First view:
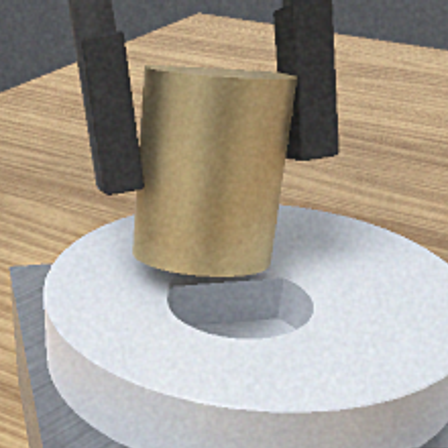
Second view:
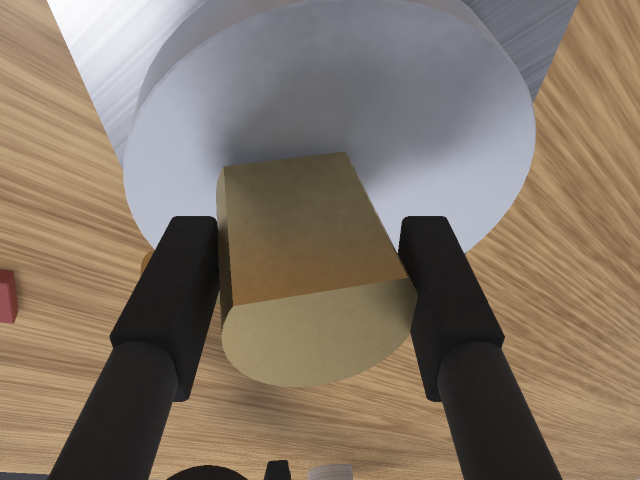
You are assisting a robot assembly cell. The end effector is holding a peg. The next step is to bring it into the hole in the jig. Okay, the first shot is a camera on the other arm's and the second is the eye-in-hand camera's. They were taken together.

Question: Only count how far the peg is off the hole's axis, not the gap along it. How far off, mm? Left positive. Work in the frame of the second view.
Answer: 5 mm

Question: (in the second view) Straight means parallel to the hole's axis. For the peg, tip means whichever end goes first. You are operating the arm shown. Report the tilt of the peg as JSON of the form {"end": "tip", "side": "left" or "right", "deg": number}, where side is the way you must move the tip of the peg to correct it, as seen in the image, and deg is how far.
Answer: {"end": "tip", "side": "right", "deg": 5.4}

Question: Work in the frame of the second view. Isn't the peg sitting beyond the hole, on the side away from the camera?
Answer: No

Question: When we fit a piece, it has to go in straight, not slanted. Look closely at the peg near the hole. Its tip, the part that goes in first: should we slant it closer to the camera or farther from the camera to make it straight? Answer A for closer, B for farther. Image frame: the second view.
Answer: A

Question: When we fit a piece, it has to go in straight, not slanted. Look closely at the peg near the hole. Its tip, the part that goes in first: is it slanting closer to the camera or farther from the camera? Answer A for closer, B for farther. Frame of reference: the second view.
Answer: B

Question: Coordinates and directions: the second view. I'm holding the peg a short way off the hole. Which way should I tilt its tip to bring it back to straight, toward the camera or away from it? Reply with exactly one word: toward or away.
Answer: toward
